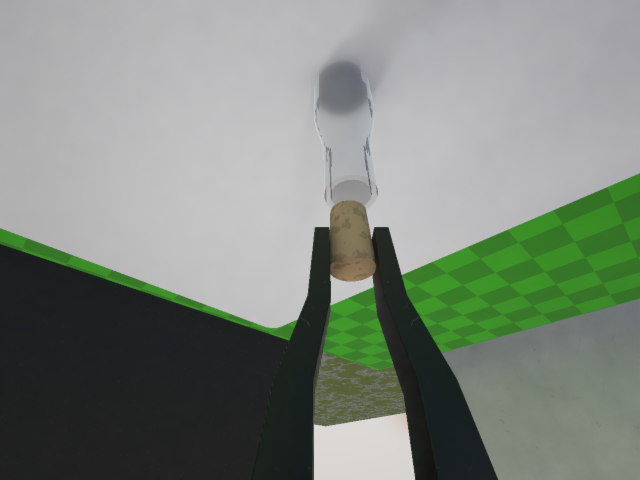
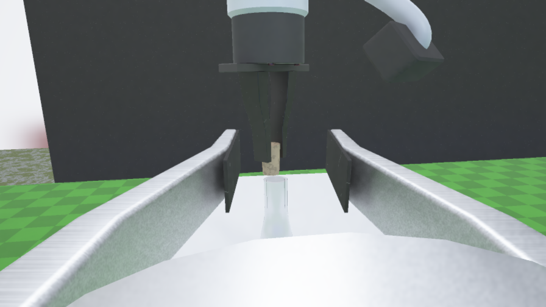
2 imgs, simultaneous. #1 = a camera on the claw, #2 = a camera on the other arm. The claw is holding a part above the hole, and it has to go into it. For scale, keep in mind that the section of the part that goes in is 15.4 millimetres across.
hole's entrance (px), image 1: (351, 195)
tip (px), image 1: (348, 213)
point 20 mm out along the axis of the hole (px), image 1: (354, 235)
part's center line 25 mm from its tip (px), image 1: (352, 266)
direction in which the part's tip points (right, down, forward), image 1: [0.00, -0.79, 0.62]
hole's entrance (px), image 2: (275, 179)
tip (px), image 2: (271, 173)
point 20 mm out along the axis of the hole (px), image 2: (275, 156)
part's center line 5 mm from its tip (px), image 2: (270, 167)
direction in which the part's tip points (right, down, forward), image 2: [0.02, 0.97, 0.23]
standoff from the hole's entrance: 4.0 mm
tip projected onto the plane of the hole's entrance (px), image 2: (271, 177)
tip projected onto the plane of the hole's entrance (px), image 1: (347, 205)
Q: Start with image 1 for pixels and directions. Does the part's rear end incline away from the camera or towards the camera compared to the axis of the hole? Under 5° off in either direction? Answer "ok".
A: ok
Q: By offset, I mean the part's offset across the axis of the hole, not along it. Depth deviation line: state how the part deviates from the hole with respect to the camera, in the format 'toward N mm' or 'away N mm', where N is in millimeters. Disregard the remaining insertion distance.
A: away 5.6 mm
